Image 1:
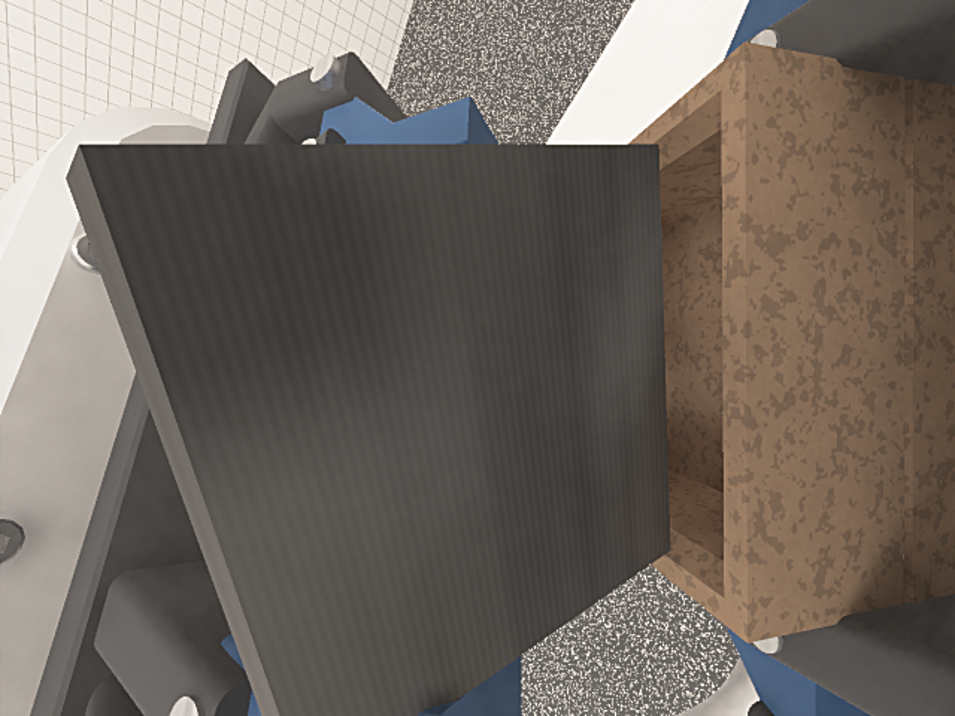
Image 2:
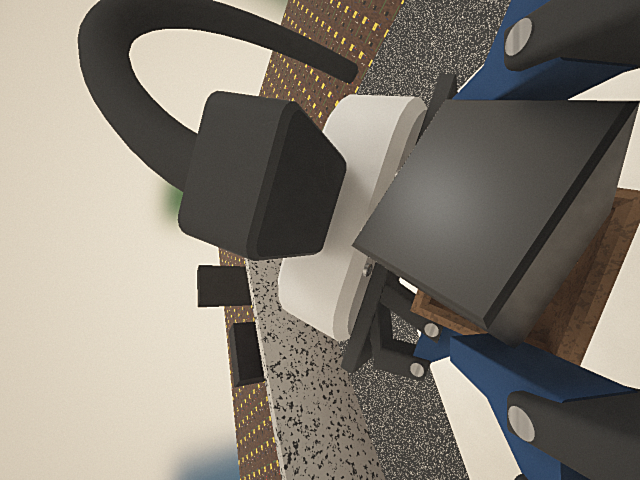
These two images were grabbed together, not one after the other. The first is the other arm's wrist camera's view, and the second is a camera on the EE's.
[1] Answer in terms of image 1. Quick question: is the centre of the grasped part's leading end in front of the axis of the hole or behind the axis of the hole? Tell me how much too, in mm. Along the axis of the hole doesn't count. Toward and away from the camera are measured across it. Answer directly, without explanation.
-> In front, 3.7 mm
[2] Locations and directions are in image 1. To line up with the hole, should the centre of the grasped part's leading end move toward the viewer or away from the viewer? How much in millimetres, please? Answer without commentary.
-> Away, 3.7 mm
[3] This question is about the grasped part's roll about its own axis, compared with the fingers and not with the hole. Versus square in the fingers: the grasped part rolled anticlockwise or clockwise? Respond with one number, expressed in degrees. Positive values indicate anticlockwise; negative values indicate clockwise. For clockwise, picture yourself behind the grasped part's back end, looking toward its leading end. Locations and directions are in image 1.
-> -25
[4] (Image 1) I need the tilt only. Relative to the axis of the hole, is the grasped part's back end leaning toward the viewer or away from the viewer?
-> Toward
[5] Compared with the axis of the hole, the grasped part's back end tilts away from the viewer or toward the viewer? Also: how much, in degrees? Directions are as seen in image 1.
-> Toward, 15°
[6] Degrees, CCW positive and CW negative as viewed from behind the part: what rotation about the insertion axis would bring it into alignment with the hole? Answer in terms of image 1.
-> 10°
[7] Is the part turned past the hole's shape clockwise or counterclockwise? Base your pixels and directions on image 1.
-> clockwise
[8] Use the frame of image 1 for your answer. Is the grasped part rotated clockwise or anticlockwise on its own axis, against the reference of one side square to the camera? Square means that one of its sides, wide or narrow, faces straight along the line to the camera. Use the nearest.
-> Clockwise
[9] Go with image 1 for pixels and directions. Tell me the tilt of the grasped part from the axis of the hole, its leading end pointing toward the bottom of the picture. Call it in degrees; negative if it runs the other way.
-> -12
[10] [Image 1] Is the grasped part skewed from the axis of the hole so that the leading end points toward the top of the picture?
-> Yes
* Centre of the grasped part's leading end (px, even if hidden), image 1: (563, 349)
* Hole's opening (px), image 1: (609, 348)
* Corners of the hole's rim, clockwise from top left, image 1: (556, 231), (703, 125), (706, 564), (559, 466)
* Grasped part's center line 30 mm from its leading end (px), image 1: (291, 430)
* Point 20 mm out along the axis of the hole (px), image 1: (459, 351)
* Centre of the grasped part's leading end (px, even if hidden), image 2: (496, 255)
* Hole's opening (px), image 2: (510, 261)
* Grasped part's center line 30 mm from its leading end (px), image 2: (467, 202)
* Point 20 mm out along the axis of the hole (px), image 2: (517, 259)
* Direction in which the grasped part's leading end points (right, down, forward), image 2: [0.63, 0.37, 0.69]
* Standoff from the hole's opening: 8.2 mm
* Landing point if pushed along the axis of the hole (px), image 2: (495, 257)
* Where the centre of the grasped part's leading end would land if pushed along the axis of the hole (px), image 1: (625, 348)
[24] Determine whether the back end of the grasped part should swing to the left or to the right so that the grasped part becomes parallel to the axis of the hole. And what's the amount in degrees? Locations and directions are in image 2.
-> Right, 9°
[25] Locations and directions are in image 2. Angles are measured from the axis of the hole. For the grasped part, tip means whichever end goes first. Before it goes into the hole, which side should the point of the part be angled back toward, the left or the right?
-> It should be angled back toward the left.
